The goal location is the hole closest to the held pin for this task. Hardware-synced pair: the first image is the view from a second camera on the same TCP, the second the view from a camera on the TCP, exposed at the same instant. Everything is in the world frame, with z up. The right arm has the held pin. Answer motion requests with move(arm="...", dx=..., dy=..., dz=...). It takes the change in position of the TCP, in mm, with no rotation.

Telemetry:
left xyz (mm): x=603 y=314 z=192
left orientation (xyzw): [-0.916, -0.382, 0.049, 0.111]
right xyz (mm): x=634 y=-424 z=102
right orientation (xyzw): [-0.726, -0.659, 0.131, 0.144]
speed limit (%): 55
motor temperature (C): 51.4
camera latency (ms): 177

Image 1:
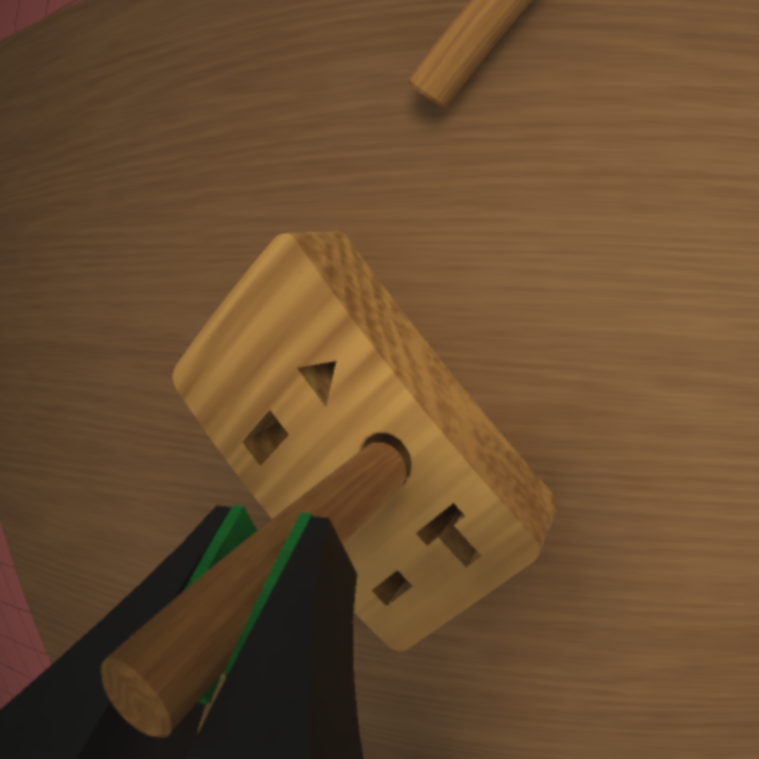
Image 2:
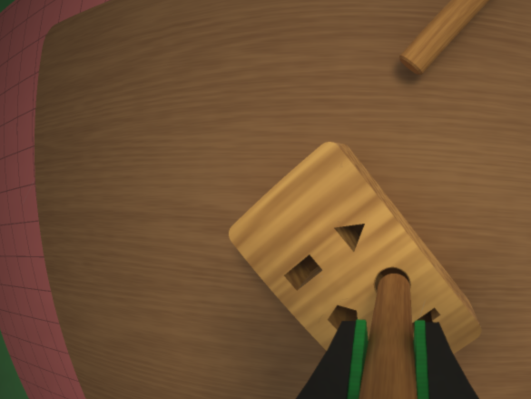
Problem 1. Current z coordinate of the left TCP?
192 mm

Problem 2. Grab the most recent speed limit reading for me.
55%
